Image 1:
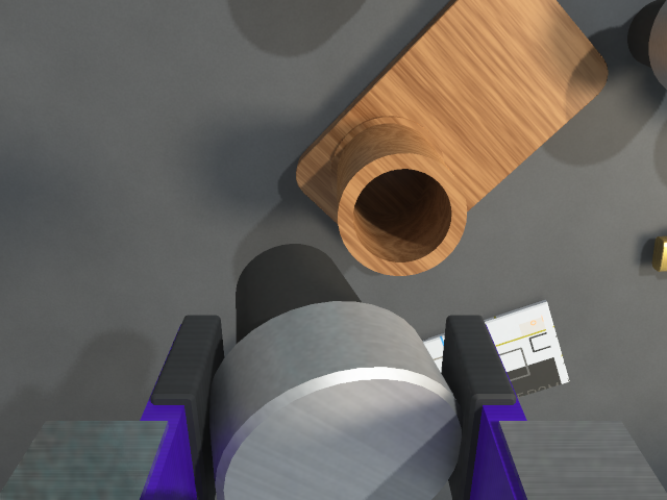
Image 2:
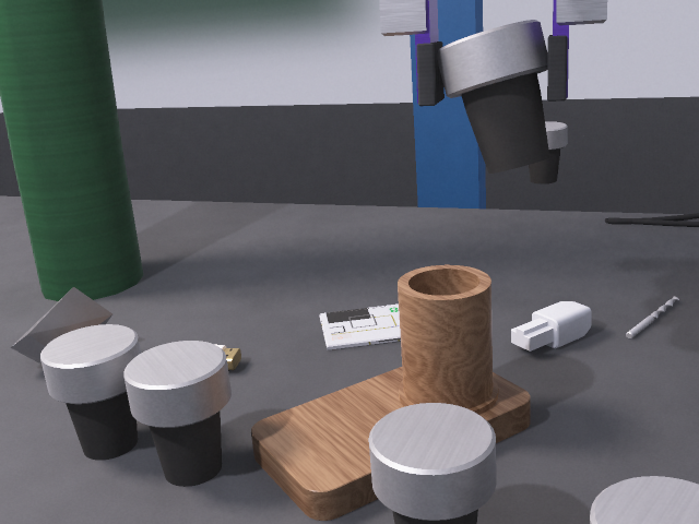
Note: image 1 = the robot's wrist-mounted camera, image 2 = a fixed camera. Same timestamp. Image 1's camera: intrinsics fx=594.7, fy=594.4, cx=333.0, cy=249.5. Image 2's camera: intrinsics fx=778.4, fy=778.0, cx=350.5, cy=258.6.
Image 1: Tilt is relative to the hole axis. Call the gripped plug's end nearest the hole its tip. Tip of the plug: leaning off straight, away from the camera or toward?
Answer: Toward
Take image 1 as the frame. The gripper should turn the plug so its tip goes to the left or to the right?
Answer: So the tip goes to the right.
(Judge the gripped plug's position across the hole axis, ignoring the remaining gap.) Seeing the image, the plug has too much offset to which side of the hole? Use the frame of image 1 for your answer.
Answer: The left
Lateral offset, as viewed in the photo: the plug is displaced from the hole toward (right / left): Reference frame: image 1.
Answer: Left
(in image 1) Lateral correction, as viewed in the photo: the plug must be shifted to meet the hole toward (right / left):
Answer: Right
